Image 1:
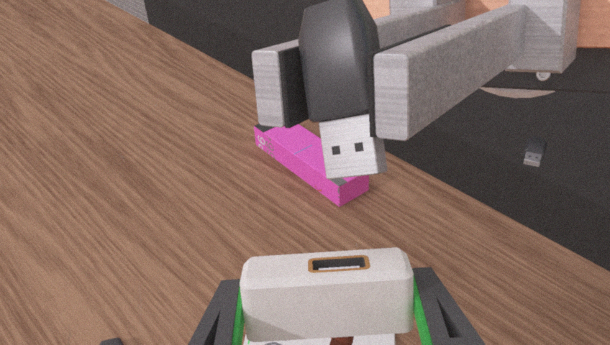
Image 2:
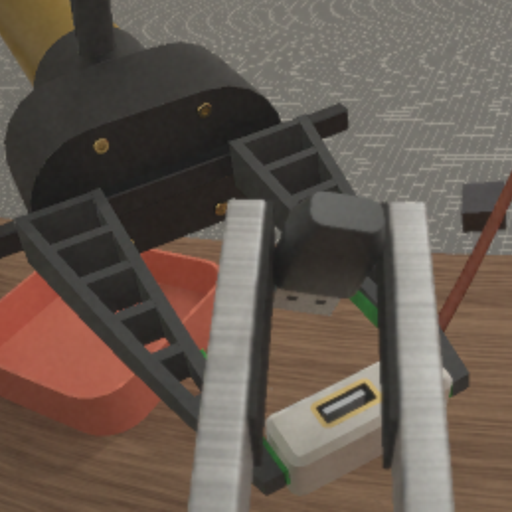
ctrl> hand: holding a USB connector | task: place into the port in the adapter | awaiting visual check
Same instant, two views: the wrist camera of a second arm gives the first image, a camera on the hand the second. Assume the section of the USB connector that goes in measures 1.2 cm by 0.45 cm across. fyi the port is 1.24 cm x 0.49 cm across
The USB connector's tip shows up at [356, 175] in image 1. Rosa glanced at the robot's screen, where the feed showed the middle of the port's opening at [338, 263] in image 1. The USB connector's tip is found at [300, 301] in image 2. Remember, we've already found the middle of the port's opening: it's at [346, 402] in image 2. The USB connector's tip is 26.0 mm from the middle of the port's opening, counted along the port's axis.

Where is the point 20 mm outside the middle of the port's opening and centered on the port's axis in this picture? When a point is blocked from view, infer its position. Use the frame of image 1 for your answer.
[334, 184]
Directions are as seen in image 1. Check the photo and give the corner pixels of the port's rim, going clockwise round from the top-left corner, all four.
[312, 260], [363, 257], [365, 267], [312, 270]
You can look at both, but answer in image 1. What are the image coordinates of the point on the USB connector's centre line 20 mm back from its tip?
[343, 77]
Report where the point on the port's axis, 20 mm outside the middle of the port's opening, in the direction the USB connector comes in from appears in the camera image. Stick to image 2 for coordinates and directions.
[349, 349]
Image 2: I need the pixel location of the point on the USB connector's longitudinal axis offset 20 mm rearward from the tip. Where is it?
[325, 254]
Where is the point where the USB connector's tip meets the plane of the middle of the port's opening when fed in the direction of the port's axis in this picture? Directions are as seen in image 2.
[301, 375]
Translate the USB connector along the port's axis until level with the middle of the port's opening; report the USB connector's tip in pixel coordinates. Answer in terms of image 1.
[361, 287]
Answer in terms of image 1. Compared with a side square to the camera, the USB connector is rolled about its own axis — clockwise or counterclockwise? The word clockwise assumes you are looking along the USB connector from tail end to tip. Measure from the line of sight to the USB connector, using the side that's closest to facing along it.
clockwise
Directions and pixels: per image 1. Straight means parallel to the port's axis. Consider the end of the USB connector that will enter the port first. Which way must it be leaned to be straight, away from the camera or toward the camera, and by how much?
Away from the camera, 18°
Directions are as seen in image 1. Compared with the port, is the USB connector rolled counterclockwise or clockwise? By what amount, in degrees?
clockwise, 32 deg
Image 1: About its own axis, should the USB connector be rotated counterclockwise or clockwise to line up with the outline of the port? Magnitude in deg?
counterclockwise, 32 deg
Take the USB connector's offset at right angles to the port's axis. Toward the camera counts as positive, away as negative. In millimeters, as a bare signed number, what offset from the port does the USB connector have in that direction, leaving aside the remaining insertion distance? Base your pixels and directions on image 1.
10.6
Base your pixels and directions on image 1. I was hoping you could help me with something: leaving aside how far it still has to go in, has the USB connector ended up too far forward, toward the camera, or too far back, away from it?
forward
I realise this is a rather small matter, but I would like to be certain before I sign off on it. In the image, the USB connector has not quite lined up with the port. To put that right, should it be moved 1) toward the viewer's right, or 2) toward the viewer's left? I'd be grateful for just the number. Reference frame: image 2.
1
